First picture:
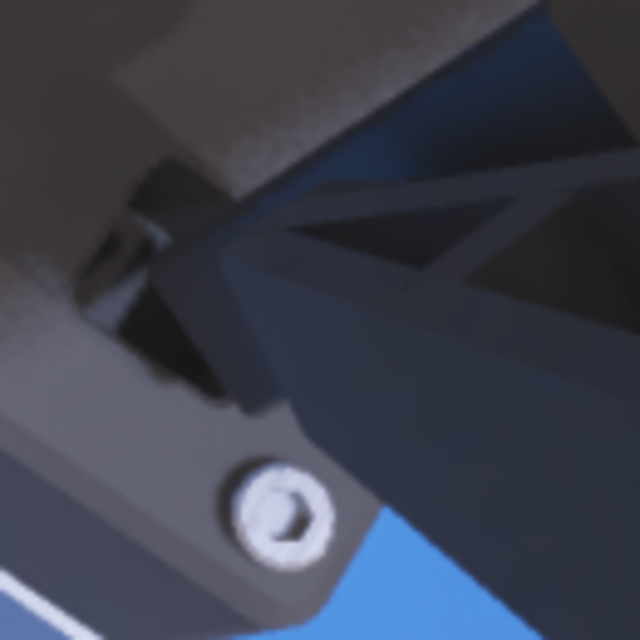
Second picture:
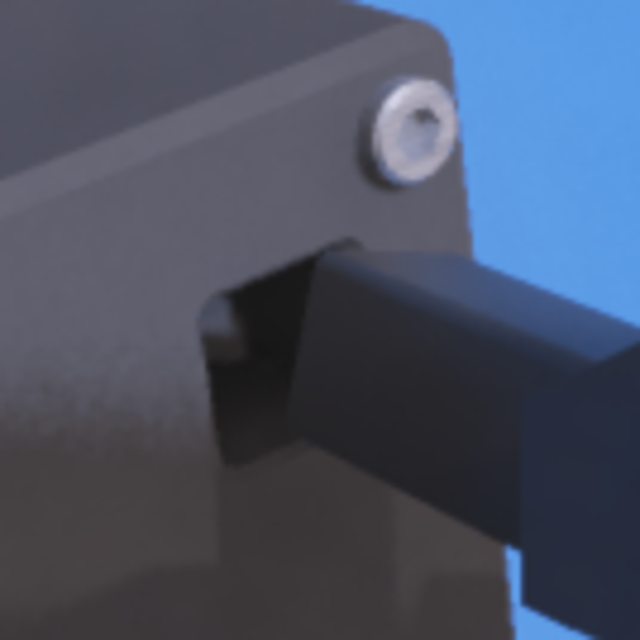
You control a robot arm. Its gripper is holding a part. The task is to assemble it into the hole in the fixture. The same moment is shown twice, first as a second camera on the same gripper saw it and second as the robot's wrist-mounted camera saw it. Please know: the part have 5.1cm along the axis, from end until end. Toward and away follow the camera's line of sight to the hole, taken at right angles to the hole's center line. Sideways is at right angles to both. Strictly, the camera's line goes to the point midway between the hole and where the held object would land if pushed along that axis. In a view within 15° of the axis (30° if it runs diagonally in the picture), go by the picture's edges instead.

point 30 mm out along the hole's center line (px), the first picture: x=384, y=160
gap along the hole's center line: 7.2 mm
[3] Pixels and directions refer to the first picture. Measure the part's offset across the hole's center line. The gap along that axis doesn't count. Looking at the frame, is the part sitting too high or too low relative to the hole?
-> Too low
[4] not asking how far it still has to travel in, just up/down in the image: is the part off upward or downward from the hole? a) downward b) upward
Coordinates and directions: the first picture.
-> a
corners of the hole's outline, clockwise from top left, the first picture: x=165, y=146, x=321, y=253, x=226, y=406, x=68, y=298
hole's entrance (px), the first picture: x=195, y=275
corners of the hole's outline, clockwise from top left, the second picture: x=201, y=308, x=357, y=241, x=379, y=409, x=229, y=478
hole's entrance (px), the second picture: x=293, y=360
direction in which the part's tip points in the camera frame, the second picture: [-0.50, -0.33, 0.80]
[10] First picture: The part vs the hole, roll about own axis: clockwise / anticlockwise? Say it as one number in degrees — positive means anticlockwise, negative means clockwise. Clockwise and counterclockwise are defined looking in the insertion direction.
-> -23
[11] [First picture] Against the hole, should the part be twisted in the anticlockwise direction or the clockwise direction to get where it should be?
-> anticlockwise
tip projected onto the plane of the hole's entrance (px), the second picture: x=299, y=309
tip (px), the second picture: x=376, y=344
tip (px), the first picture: x=269, y=294
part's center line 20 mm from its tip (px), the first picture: x=409, y=218
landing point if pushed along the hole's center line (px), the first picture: x=229, y=316
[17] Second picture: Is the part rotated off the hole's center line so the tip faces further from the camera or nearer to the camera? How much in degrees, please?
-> 1° further
